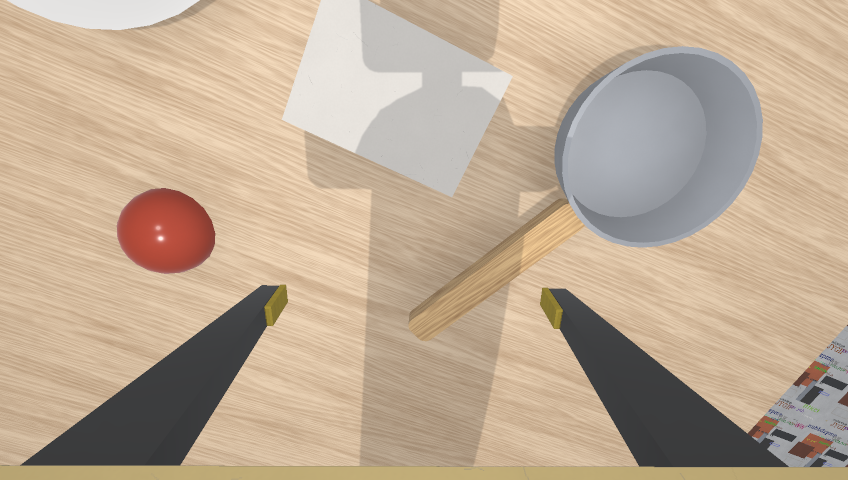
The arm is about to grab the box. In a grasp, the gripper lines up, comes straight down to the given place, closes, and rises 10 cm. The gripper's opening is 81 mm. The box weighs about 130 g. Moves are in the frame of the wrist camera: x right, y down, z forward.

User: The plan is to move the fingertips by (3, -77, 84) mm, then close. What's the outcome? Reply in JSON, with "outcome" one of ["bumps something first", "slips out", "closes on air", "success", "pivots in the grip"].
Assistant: {"outcome": "bumps something first"}

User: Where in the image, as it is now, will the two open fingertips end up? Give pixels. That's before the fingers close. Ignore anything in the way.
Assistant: (347, 126) and (499, 129)

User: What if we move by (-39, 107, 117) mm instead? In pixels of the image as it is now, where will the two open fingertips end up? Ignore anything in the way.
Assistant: (288, 442) and (421, 443)

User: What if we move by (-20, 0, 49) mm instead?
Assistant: (280, 278) and (464, 280)
